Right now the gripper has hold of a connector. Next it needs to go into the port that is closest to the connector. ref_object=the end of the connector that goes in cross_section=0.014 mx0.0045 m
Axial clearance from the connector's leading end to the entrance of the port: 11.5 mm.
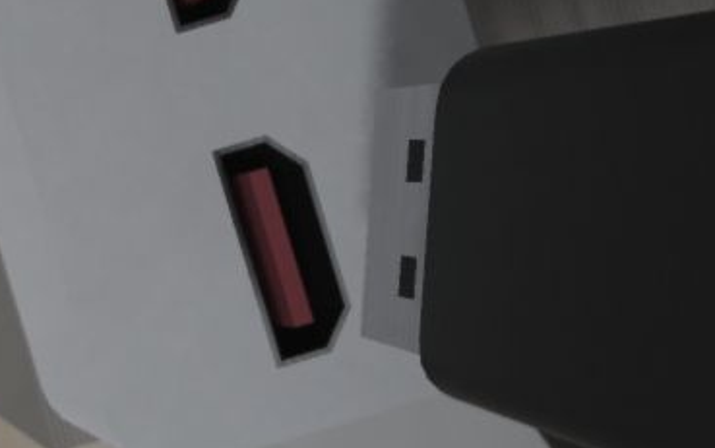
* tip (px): [404, 214]
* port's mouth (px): [286, 247]
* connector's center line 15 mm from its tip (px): [622, 235]
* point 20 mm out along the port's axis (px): [493, 238]
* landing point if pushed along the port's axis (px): [300, 223]

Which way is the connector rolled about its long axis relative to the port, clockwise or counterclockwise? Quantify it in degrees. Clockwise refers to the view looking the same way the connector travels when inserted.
clockwise, 16.8°

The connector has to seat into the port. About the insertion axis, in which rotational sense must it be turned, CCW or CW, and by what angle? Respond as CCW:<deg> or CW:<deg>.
CCW:16.8

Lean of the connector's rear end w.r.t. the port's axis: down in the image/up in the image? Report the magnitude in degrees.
down, 6.4°

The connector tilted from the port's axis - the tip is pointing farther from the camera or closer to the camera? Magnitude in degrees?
farther, 0.8°

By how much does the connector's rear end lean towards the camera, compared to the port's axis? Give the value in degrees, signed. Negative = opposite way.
0.8

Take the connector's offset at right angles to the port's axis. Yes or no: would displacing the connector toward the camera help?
Yes
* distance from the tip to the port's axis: 1.9 mm
